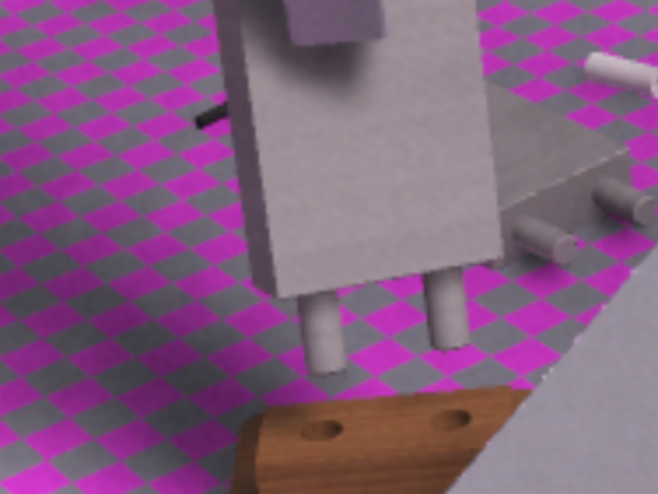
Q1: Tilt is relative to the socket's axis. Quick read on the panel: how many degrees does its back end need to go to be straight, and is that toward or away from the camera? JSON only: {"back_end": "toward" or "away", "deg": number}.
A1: {"back_end": "toward", "deg": 15}

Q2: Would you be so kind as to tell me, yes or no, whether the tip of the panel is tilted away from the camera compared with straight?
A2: No

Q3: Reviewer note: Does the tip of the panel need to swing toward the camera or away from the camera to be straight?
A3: The tip needs to swing 15° away from the camera.

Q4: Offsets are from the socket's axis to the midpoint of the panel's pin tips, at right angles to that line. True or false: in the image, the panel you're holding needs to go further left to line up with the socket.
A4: True

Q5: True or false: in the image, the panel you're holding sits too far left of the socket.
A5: False

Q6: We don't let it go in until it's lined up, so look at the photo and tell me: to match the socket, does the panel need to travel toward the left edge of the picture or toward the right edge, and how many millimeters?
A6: Toward the left edge, 2 mm

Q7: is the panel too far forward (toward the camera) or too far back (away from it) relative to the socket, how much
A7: too far forward, 2 mm

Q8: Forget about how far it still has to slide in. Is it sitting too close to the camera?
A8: Yes
